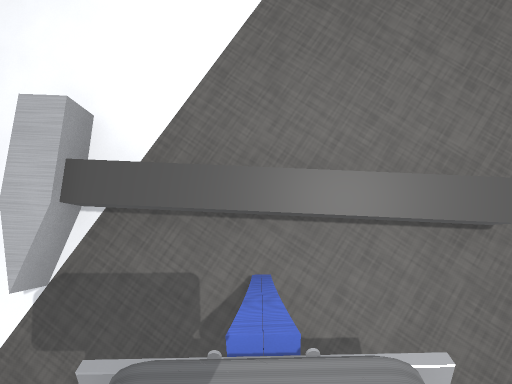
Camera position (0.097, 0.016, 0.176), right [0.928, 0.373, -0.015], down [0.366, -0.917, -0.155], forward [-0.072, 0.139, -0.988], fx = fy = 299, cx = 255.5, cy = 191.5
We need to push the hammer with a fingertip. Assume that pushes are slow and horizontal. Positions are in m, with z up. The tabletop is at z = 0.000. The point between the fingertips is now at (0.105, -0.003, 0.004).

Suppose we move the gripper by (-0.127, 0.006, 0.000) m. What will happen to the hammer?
It slides along with almost no turn.

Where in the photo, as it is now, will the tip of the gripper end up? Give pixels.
(64, 184)
